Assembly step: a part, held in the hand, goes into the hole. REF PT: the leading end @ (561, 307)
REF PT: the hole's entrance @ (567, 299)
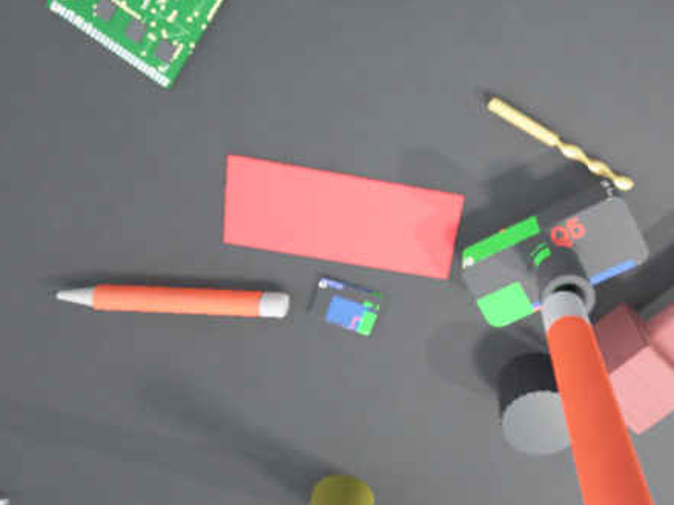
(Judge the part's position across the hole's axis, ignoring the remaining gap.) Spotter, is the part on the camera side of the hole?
Yes
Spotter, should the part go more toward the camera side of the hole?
No
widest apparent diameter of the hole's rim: 34 px
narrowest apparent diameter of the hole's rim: 29 px
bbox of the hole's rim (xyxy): [550, 284, 584, 313]
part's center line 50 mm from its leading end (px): (606, 461)
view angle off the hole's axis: 34°
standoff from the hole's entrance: 61.4 mm
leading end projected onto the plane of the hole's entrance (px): (533, 218)
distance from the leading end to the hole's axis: 39.2 mm
